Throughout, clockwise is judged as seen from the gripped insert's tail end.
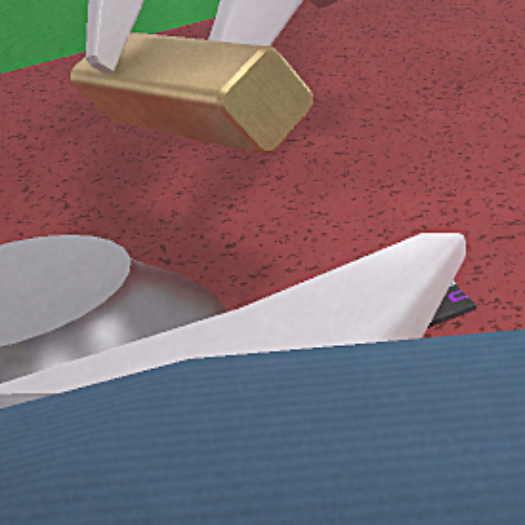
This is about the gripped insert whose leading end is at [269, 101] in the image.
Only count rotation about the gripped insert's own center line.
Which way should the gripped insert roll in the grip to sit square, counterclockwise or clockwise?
clockwise
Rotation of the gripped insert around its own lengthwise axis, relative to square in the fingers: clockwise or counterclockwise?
counterclockwise
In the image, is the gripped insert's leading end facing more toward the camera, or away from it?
toward
